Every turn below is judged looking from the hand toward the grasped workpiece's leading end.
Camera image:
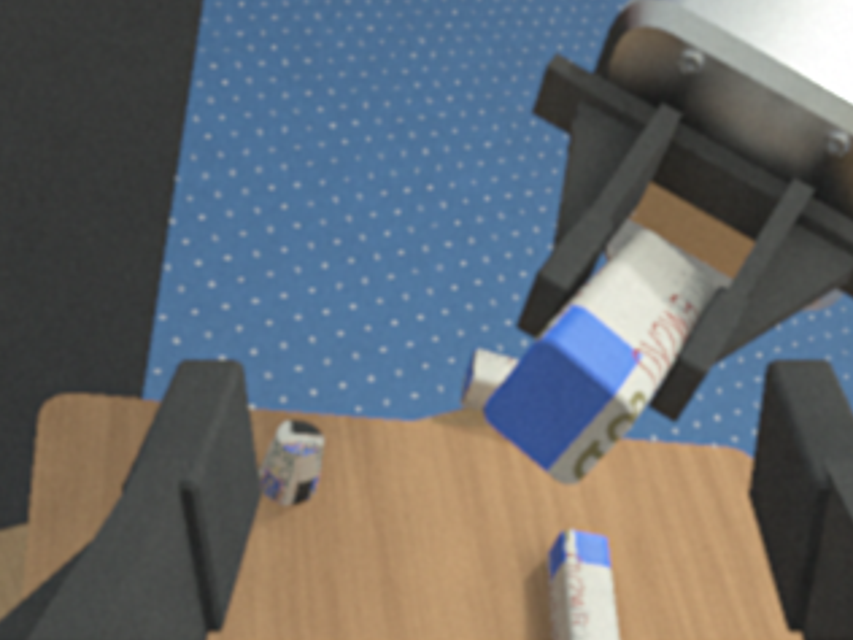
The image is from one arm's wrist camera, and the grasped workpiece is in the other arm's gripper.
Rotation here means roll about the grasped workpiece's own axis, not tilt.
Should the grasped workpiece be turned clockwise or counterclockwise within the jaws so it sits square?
clockwise
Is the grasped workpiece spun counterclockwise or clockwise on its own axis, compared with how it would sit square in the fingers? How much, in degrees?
10° counterclockwise
